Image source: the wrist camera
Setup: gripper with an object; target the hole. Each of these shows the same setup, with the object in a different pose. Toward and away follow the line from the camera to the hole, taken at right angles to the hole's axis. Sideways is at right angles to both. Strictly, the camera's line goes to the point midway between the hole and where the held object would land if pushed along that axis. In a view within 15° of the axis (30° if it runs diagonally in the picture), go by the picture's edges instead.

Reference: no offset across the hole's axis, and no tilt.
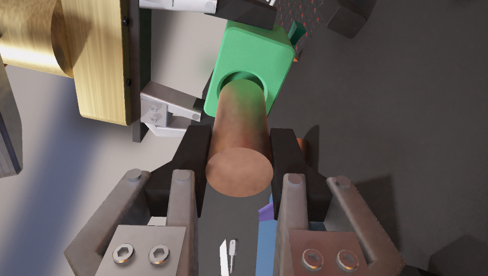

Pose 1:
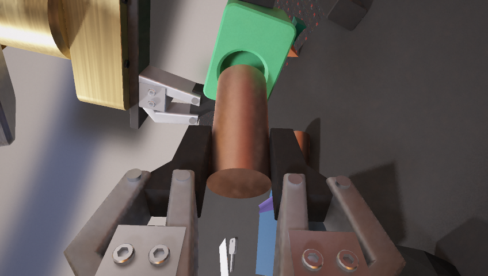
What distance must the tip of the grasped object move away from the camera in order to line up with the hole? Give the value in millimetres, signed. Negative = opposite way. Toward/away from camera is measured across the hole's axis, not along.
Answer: 0.0

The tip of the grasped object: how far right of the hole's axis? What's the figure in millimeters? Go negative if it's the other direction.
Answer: 0.0

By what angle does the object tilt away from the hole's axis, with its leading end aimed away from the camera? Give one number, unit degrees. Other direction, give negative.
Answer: -18
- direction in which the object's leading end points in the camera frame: [0.02, -0.80, 0.61]
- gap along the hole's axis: 13.3 mm

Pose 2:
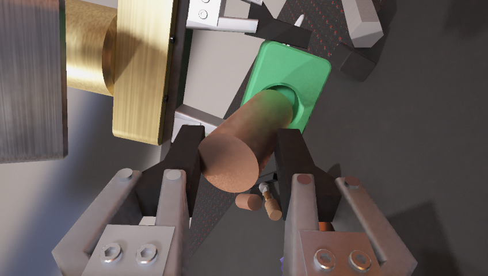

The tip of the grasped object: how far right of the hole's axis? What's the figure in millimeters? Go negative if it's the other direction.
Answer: -5.3
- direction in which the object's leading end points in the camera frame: [0.36, -0.42, 0.83]
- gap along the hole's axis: 8.0 mm

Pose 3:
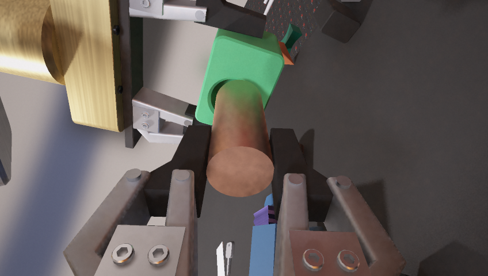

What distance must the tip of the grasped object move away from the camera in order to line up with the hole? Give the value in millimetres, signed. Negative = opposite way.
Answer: 3.6

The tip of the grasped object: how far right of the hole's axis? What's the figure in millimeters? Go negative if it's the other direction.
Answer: 3.4

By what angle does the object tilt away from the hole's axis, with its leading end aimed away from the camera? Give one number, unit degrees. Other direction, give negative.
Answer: 1
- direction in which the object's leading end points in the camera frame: [-0.03, -0.57, 0.82]
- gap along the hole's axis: 6.4 mm

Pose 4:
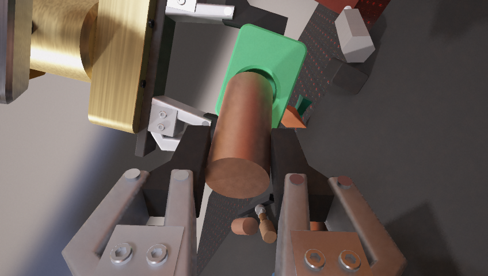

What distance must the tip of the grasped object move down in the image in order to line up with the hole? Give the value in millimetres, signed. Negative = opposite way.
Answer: -0.2

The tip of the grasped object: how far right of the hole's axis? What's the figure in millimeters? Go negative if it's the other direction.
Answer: -3.1

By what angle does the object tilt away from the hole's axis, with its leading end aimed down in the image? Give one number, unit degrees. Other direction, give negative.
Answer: -31
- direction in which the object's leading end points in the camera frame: [0.10, -0.69, 0.72]

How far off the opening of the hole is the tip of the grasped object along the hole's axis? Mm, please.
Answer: Hard to tell when looking along the axis: about 1 to 17 mm. A look from the side would help.

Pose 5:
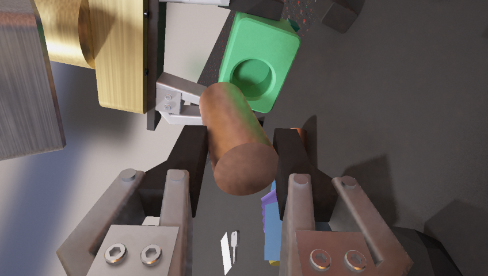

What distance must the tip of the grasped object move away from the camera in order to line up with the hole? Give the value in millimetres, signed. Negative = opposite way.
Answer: -1.8

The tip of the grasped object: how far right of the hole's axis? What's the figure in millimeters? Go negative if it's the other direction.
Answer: -18.3

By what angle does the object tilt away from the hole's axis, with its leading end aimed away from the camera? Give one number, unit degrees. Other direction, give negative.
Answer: 2
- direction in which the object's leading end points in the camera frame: [-0.23, -0.53, 0.81]
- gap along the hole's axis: 26.0 mm
